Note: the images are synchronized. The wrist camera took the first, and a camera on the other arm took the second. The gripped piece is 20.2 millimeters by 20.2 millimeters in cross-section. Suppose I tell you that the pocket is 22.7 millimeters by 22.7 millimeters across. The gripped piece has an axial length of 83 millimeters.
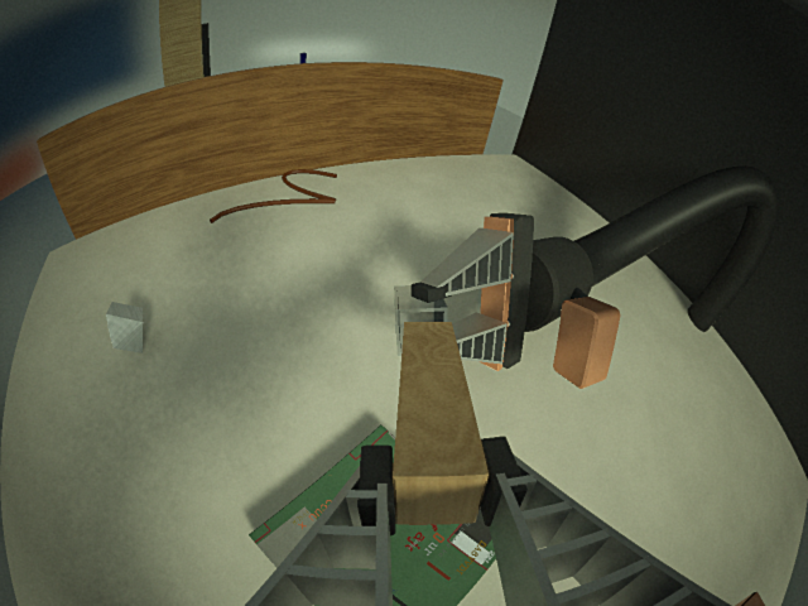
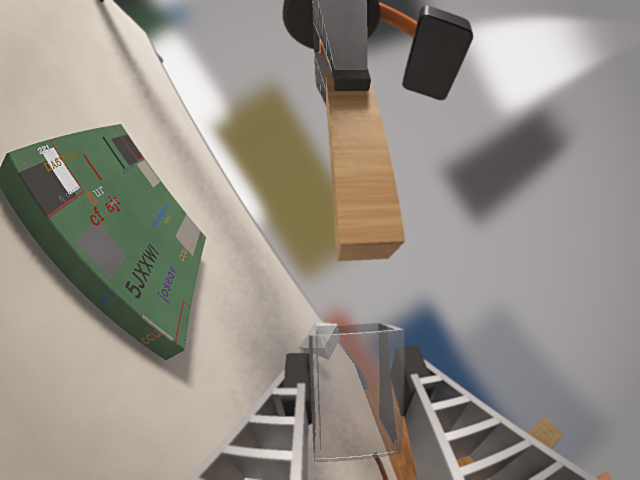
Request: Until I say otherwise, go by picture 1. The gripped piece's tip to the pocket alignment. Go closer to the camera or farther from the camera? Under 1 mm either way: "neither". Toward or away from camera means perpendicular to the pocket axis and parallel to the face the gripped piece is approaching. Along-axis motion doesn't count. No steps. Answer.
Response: Farther

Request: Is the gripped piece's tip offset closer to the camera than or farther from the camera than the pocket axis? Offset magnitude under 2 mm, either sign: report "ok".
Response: Closer

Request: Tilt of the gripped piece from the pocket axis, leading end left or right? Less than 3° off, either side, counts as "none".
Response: Right

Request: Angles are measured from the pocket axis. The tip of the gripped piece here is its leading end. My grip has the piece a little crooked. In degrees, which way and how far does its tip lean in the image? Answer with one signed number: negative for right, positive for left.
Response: -4°
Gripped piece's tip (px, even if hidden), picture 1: [427, 342]
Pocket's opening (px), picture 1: [422, 332]
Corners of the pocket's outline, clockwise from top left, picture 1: [399, 313], [444, 311], [443, 350], [400, 352]
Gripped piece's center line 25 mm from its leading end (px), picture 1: [429, 372]
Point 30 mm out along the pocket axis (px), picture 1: [428, 361]
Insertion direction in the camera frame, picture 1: [-0.05, -0.34, 0.94]
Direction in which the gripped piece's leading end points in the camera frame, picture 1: [0.03, -0.35, 0.94]
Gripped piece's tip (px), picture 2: [368, 253]
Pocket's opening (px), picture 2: [351, 328]
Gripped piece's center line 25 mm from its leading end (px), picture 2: [361, 187]
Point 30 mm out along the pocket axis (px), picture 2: [347, 238]
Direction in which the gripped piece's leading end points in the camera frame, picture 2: [0.04, 0.95, -0.31]
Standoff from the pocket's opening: 24.5 mm
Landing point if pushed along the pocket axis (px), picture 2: [371, 327]
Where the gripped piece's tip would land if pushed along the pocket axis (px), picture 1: [421, 320]

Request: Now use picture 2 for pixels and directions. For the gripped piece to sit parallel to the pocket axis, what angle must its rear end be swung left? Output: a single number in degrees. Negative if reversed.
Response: -1
